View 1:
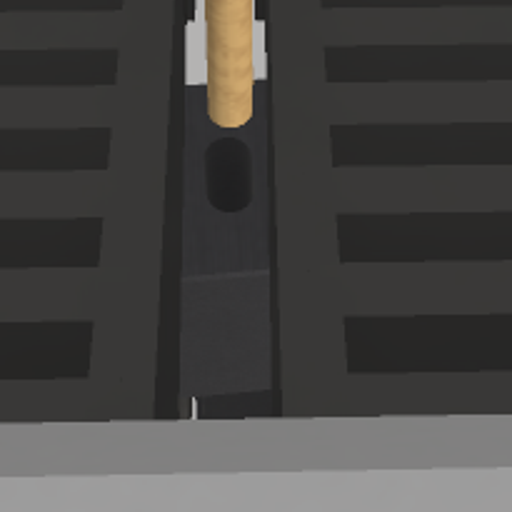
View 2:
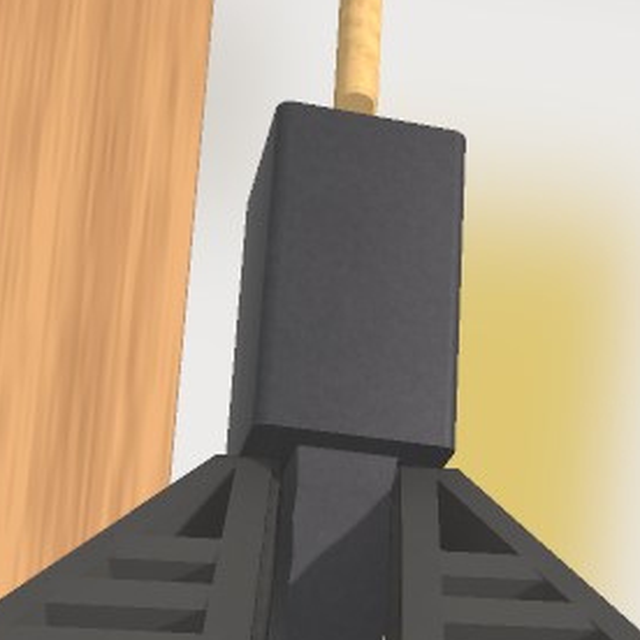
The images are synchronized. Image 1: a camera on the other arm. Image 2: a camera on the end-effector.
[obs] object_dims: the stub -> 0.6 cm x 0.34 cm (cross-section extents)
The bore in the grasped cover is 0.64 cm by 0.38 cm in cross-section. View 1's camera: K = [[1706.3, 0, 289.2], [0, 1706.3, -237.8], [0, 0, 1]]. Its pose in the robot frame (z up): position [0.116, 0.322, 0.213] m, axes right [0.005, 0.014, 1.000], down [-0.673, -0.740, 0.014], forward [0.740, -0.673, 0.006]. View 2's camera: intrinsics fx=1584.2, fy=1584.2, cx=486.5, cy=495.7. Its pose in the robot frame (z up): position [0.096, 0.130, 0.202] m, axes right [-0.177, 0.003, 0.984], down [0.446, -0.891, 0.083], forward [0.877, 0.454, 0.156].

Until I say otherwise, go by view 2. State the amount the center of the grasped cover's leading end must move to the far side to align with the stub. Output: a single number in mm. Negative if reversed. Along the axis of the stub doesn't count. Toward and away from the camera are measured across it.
2
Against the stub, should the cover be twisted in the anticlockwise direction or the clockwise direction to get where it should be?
anticlockwise
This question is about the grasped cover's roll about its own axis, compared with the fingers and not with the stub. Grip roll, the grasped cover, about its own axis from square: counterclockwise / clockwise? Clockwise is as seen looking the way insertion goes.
Clockwise
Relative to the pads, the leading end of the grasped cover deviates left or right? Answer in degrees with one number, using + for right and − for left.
0
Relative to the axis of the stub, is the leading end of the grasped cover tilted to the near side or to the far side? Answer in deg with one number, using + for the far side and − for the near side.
-8
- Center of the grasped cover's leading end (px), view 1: [229, 174]
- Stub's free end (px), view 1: [230, 98]
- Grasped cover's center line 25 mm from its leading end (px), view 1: [233, 300]
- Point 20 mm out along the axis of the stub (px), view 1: [233, 241]
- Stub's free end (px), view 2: [355, 114]
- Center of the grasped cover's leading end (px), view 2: [352, 170]
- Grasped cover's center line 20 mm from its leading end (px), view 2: [337, 411]
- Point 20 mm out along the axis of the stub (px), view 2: [344, 325]
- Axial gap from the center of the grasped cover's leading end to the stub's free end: 7 mm
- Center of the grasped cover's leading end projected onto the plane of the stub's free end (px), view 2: [355, 97]
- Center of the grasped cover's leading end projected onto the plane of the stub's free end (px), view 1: [227, 119]
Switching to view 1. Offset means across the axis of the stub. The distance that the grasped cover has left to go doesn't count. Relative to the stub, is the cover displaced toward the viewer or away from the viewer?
Toward the viewer
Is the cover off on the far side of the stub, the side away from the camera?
No
